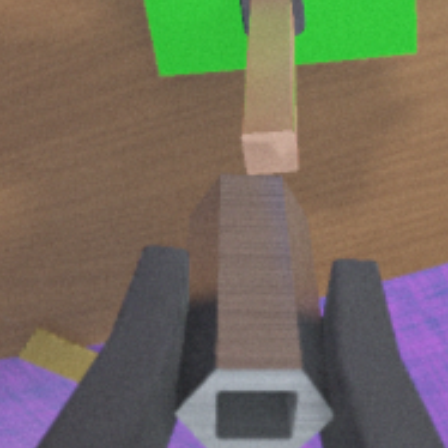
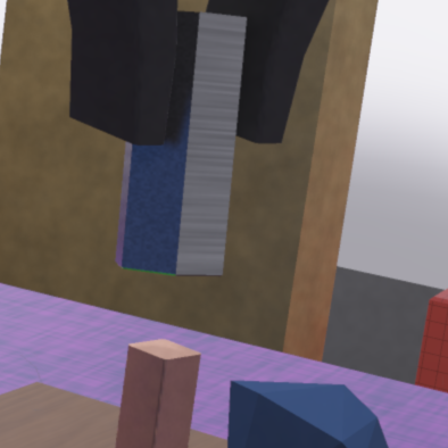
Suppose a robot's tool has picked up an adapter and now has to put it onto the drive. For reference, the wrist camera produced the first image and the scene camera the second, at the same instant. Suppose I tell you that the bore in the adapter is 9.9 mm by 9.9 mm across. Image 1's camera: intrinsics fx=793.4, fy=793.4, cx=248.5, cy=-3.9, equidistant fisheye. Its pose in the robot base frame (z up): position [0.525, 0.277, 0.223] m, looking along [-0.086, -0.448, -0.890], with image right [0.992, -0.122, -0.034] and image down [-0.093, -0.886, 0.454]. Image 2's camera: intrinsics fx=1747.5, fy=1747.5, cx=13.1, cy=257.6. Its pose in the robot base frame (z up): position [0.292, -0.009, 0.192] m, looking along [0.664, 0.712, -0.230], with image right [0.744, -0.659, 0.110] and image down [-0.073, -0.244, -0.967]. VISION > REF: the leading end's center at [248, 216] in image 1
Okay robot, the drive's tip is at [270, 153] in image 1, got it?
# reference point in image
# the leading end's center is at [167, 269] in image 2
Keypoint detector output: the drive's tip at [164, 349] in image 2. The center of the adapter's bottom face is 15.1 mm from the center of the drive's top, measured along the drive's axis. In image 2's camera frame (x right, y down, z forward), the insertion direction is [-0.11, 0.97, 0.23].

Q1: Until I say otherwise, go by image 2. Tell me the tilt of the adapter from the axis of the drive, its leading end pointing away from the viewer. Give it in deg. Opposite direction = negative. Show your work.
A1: If it were straight, the adapter would be seen about 77° from end-on
It's seen about 84° from end-on
Its tail end leans 84 - 77 = 7° away from the viewer, so its leading end points toward the viewer
So: -7
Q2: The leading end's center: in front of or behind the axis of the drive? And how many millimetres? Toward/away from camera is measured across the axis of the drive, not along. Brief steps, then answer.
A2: Image 2: leading end at [167, 269], drive at [164, 349]
Image 1: leading end at [248, 216], drive at [270, 153]
Let g be the gap along the axis, d the offset away from image 2's camera, and s the offset to the right in image 2
s ≈ -1.3 mm
In image 2 it looks 13.5 mm out along the axis: 0.96 g + 0.27 d = 13.5
In image 1 it looks 10.8 mm out along the axis: 0.62 g - 0.59 d + 0.52 s = 10.8
Solving: g = 15.1 mm, d = -3.6 mm
So: In front, 3.6 mm
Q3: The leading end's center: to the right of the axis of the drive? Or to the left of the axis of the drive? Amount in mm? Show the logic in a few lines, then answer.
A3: Leading end at [167, 269], drive at [164, 349]
Gap along the axis ≈ 15.1 mm
Pushed straight on, it lands at [156, 353]
Its miss has a component of 7.5 px to the left
Scale that way ≈ 5.75 px/mm
Offset = 7.5 / 5.75 = 1.3 mm
So: Left, 1.3 mm
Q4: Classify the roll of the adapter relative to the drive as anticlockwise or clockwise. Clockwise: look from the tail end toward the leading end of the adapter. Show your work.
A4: Across its leading end, its midline runs from [124, 269] to [210, 270]
Matched to the drive, that would run from [130, 270] to [204, 269]
So it's rolled about 10° clockwise
So: Clockwise
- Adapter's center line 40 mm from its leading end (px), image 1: [254, 395]
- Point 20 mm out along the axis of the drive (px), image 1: [268, 229]
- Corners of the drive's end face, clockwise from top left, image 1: [240, 134], [293, 130], [298, 171], [247, 175]
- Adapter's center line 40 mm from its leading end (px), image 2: [189, 35]
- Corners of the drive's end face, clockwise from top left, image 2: [126, 344], [163, 338], [202, 353], [165, 359]
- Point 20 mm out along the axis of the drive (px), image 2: [179, 238]
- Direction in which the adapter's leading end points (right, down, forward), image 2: [-0.08, 0.99, 0.10]
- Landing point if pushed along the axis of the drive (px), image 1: [251, 160]
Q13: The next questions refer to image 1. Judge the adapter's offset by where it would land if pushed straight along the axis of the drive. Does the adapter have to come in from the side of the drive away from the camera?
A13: Yes
